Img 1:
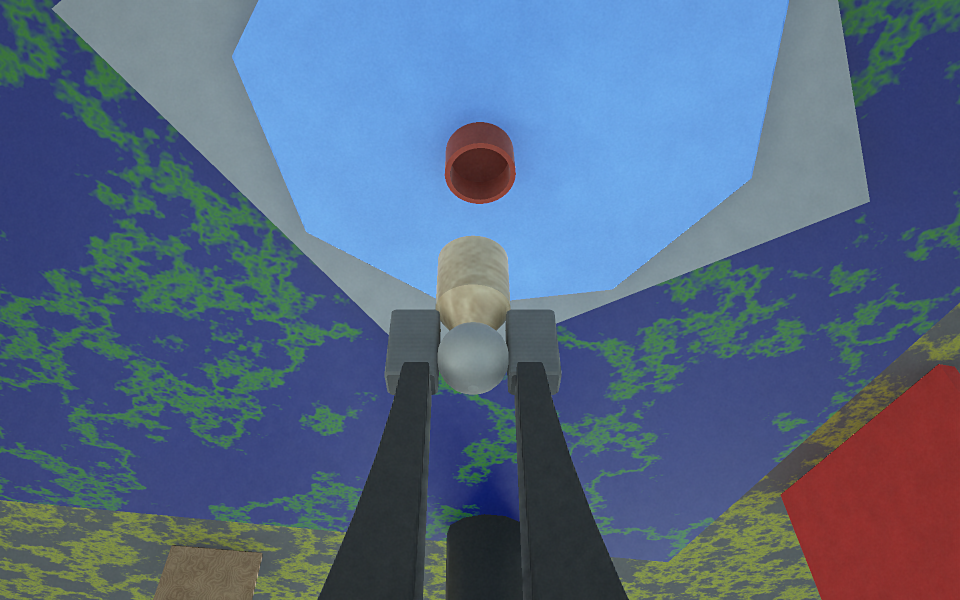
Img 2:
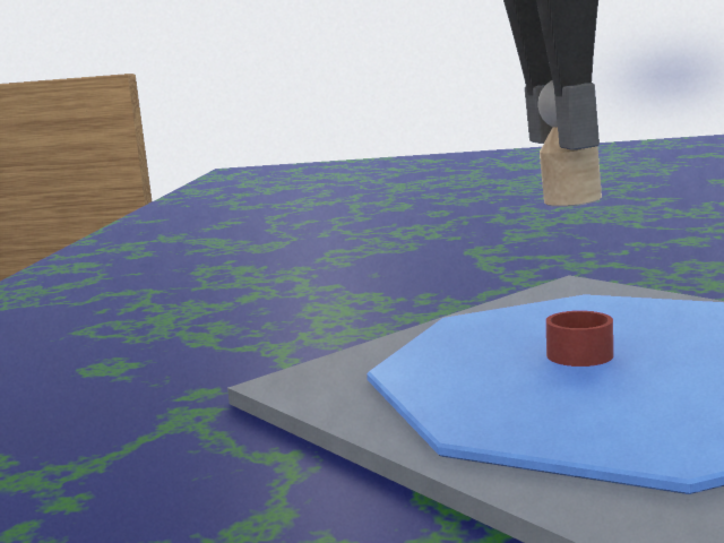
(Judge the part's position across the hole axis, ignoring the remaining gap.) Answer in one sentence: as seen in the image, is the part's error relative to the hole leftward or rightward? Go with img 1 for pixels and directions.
Its error is leftward.
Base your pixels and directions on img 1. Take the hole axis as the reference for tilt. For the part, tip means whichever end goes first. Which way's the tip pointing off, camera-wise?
Toward the camera.
